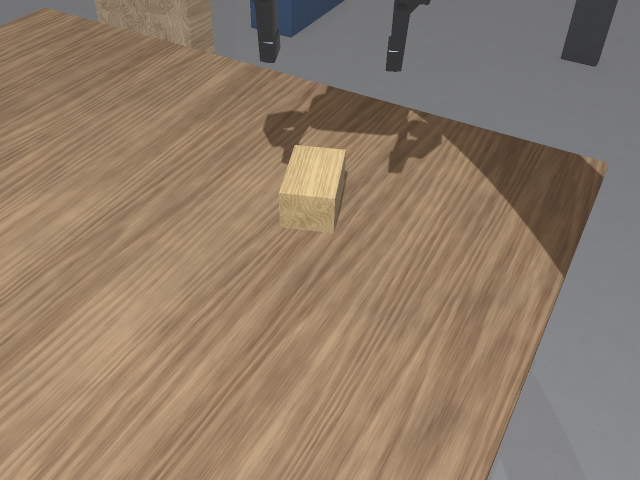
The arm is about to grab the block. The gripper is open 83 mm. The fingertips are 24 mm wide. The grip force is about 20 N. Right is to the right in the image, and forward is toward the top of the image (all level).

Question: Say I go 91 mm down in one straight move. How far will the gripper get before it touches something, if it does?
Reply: All the way
